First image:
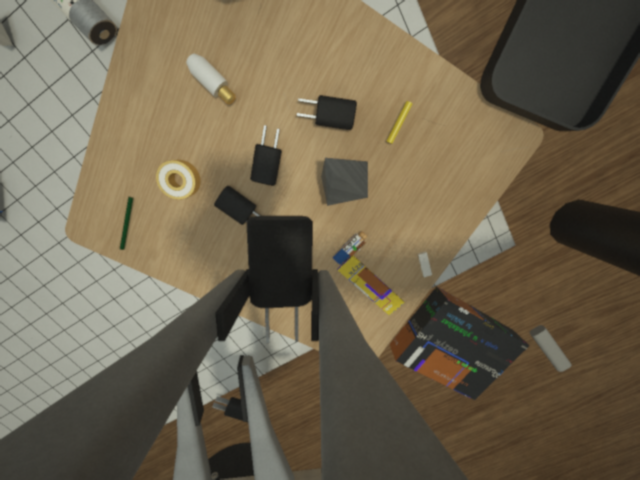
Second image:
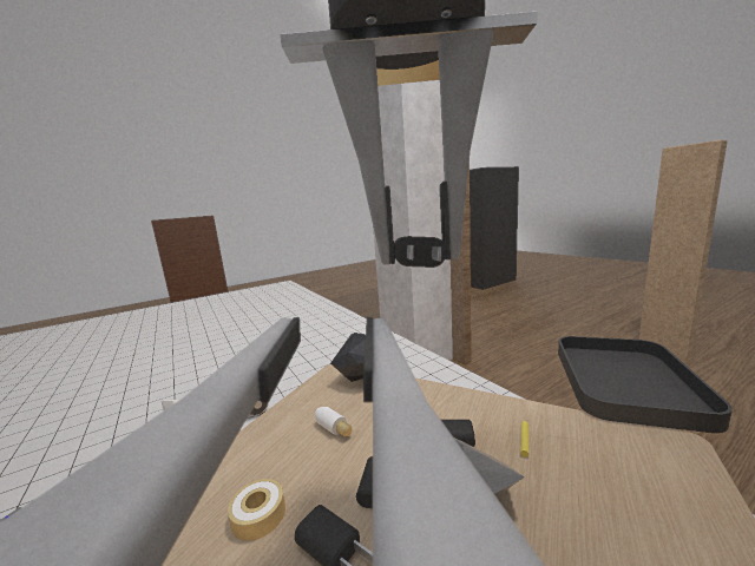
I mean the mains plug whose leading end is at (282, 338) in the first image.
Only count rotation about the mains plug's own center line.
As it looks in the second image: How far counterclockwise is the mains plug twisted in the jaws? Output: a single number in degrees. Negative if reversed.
-7

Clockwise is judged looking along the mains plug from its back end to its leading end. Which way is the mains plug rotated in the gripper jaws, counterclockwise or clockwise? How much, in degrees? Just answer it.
counterclockwise, 7°

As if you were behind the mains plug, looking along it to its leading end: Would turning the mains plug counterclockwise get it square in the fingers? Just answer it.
no
